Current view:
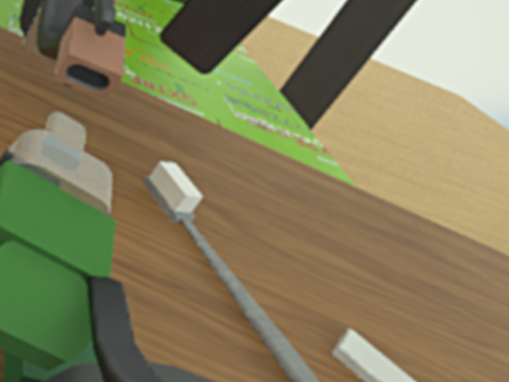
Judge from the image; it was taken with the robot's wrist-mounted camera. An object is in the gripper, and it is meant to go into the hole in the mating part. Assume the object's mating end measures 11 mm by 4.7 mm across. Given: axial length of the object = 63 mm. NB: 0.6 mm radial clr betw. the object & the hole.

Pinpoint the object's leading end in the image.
[67, 124]
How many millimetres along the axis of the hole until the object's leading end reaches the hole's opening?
18.4 mm
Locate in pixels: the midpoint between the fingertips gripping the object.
[28, 274]
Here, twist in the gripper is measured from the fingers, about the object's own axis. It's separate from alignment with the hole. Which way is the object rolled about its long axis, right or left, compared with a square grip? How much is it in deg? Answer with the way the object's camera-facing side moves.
28.0° right
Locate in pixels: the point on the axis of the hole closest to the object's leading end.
[81, 124]
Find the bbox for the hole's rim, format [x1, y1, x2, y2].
[67, 65, 108, 89]
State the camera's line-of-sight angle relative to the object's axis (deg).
42.3
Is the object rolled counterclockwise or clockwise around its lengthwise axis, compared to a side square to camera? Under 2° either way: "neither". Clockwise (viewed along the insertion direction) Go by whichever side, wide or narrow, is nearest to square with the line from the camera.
Clockwise
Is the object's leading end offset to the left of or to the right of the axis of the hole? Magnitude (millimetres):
3.6 mm left
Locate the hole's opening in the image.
[87, 77]
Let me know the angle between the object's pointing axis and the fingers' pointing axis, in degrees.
23.1
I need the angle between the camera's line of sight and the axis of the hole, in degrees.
42.4
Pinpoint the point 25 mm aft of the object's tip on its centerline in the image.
[52, 195]
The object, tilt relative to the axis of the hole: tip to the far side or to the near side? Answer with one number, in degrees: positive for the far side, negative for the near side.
5.3
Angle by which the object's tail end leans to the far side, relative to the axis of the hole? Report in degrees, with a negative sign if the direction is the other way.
-5.3
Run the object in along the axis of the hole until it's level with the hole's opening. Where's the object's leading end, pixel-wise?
[74, 77]
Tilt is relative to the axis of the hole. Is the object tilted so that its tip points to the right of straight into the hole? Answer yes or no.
yes
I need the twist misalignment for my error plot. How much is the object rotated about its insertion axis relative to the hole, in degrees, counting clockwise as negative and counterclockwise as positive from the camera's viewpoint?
-8.8°
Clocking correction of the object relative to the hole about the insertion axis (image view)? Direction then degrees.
CCW 8.8 deg
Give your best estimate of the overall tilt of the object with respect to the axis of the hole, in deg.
5.5
